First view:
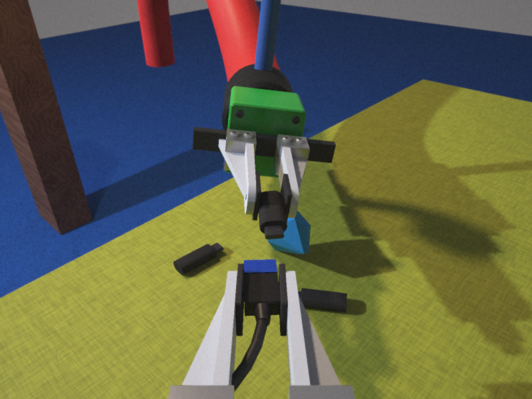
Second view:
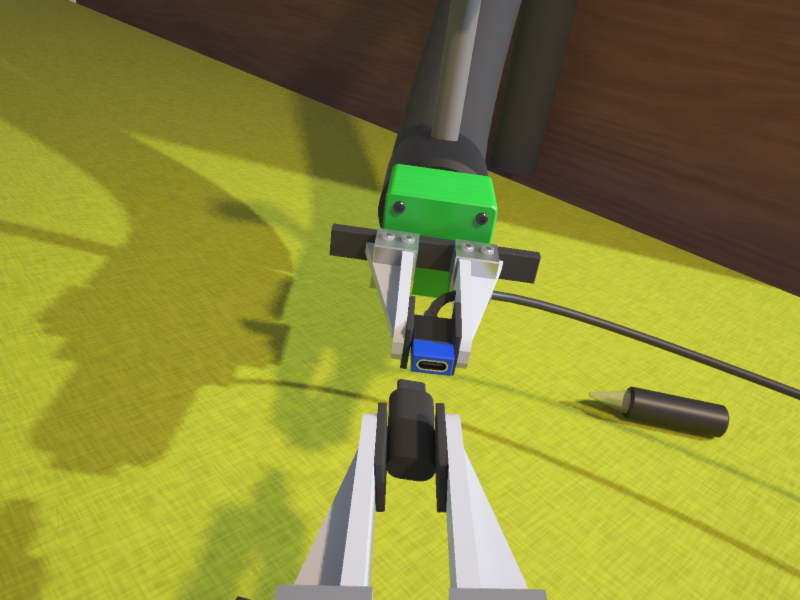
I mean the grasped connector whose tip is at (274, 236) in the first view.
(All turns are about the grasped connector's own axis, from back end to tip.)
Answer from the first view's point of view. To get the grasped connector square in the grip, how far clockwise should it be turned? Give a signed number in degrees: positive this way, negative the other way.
11
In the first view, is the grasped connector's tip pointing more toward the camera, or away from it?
Toward
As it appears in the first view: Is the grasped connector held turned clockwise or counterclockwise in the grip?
Counterclockwise
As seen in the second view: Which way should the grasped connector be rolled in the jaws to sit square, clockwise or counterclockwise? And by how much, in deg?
Counterclockwise, 11 degrees
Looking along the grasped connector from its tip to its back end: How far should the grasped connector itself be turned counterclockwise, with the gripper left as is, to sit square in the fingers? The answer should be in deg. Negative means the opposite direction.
-11
